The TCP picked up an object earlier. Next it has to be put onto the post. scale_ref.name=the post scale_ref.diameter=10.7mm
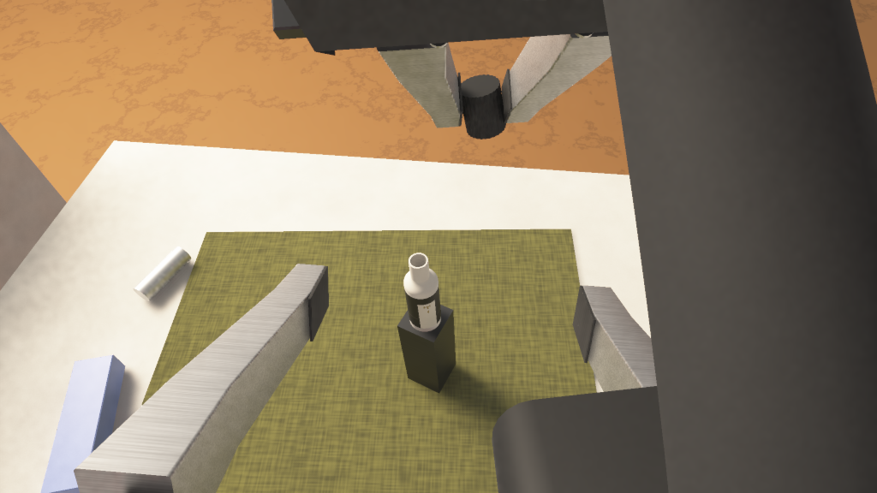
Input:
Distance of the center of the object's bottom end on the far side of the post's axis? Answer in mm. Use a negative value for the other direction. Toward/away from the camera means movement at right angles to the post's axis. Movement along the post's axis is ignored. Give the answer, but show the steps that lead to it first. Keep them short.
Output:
Bottom at x=486, y=127, post at x=418, y=260
Gap along the axis ≈ 87.6 mm
Pushed straight on, it lands at x=483, y=256
Its miss has a component of 0.5 px away from the camera
Scale that way ≈ 1.49 px/mm
Offset = 0.5 / 1.49 = 0.3 mm
Answer: 0.3

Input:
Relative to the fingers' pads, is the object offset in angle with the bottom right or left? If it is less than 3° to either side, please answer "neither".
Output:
right

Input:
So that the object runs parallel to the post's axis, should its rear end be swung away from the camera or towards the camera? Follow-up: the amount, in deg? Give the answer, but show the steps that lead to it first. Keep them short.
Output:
If it were straight, the object would be seen about 51° from end-on
It's seen about 56° from end-on
Its rear end leans 56 - 51 = 5° away from the camera, so its bottom points towards the camera
Answer: towards, 5°

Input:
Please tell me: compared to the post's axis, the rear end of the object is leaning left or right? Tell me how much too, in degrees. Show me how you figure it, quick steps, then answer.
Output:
Bottom at x=486, y=127
10 mm back along its center line: x=482, y=106
If it were straight, that would be at x=486, y=107
The difference has a component of 4.1 px left
At about 2.52 px/mm, that's 4.1 / 2.52 = 1.6 mm
Its rear end leans asin(1.6 / 10) = 9° that way, so its bottom points right
Answer: left, 9°
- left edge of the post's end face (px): x=408, y=261
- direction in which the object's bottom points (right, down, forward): [0.21, 0.68, 0.70]
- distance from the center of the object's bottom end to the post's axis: 34.6 mm
